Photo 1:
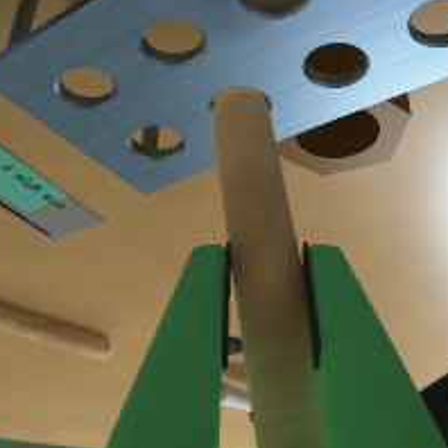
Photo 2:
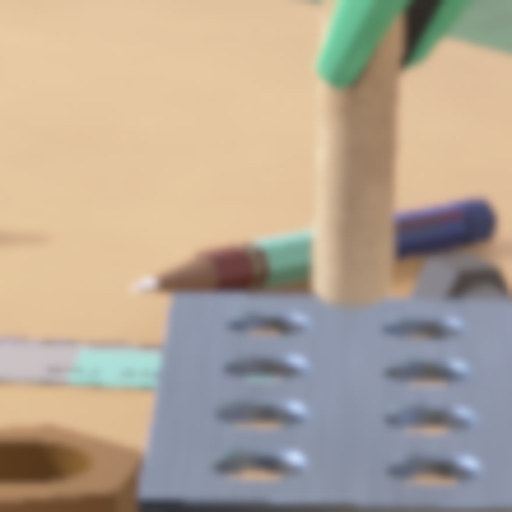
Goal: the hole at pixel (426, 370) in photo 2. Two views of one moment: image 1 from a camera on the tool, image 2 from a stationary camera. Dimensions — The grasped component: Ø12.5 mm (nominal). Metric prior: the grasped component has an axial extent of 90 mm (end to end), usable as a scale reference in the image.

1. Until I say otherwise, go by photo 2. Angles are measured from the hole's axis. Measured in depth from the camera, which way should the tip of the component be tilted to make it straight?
Toward the camera

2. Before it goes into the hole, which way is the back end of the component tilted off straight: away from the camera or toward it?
The back end is tilted 9° toward the camera.

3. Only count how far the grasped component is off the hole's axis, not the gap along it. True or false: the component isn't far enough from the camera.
True

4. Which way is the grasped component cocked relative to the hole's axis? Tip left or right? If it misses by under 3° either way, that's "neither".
neither

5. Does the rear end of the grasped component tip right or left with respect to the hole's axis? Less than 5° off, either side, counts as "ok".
ok

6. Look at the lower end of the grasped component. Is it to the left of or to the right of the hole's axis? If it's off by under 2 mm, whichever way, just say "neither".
Left

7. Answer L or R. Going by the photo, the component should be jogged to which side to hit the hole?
R
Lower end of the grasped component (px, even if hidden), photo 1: [238, 107]
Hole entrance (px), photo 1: [172, 43]
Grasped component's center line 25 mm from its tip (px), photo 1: [254, 198]
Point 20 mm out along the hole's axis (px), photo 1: [166, 112]
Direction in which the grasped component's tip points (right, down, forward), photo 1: [-0.13, -0.81, 0.57]
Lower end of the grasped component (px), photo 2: [351, 298]
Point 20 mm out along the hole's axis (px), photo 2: [430, 252]
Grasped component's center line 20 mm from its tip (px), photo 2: [356, 182]
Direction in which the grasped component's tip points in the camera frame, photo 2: [-0.03, 0.87, 0.50]
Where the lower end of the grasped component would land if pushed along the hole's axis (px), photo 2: [348, 384]
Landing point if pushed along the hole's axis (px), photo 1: [239, 59]
